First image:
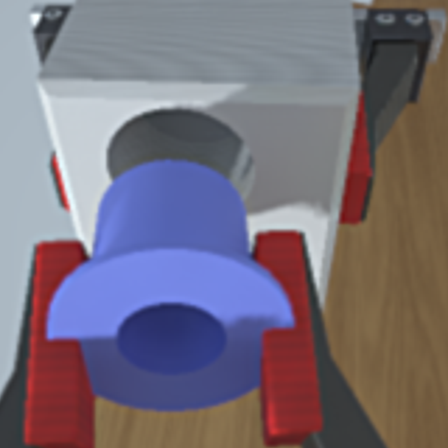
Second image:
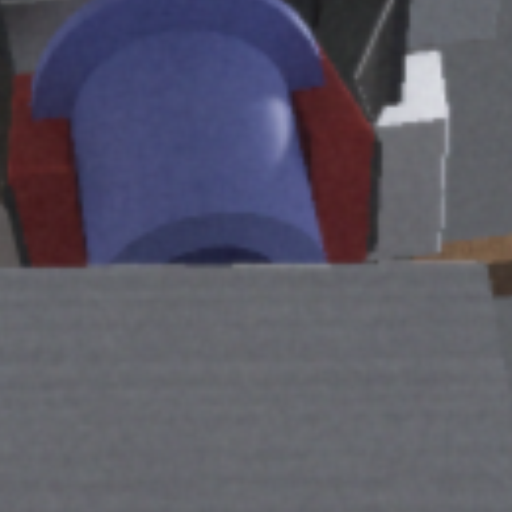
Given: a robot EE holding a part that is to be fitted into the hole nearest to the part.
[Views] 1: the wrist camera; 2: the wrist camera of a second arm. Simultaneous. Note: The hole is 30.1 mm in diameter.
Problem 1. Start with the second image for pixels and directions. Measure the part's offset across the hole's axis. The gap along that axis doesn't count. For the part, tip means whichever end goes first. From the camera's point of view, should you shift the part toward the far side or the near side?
The near side
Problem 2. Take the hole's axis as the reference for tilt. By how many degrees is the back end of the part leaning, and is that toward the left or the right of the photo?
8°, toward the left.
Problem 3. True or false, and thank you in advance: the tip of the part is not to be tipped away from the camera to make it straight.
True
